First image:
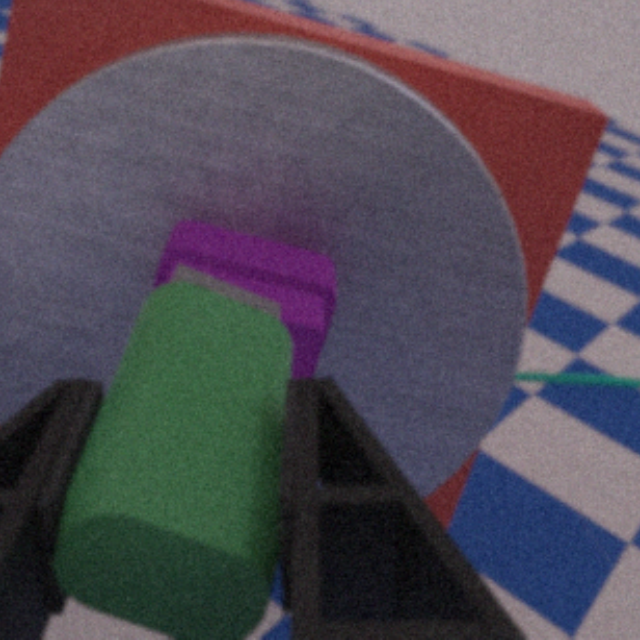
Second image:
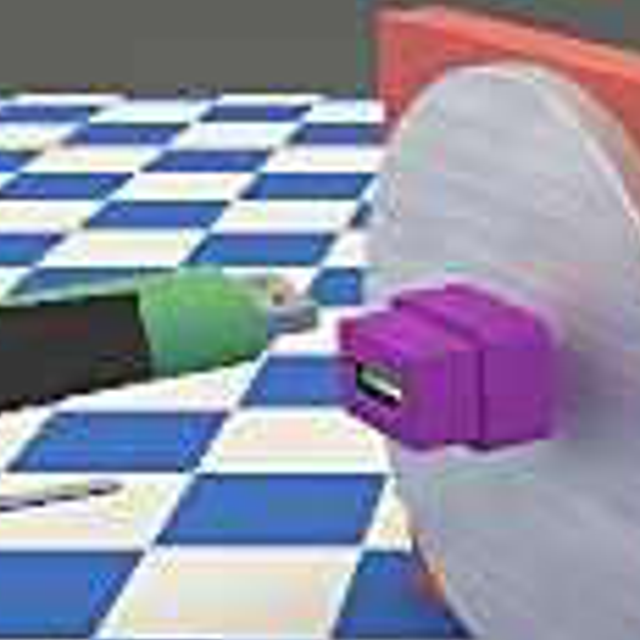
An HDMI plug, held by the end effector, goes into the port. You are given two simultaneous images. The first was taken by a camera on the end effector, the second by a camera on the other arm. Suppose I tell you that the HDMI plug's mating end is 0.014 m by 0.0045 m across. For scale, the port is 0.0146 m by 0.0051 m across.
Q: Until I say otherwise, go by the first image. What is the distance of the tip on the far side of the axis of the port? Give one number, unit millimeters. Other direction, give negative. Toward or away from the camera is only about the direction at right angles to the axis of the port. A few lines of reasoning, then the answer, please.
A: The first image: tip at [223, 298], port at [232, 352]
The second image: tip at [297, 301], port at [376, 385]
Let g be the gap along the axis, d the offset away from the first image's camera, and s the offset to the right in the first image
s ≈ -2.6 mm
In the first image it looks -6.5 mm out along the axis: 0.51 g + 0.86 d + 0.02 s = -6.5
In the second image it looks 8.1 mm out along the axis: 0.91 g + 0.11 d - 0.41 s = 8.1
Solving: g = 9.3 mm, d = -13.0 mm
Final answer: -13.0
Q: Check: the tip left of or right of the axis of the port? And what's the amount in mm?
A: Left, 2.6 mm
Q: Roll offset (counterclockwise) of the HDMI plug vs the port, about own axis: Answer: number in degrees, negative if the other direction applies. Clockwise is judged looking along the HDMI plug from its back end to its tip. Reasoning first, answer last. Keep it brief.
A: Across its tip, its midline runs from [172, 277] to [274, 318]
Matched to the port, that would run from [170, 284] to [276, 311]
So it's rolled about 8° clockwise
Final answer: -8
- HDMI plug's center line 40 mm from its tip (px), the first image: [177, 514]
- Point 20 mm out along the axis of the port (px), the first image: [218, 438]
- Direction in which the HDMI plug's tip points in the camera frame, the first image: [-0.01, -0.29, 0.96]
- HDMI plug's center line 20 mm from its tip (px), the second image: [161, 326]
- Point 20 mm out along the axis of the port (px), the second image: [247, 411]
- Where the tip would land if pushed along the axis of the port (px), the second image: [358, 291]
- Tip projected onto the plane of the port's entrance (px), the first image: [230, 266]
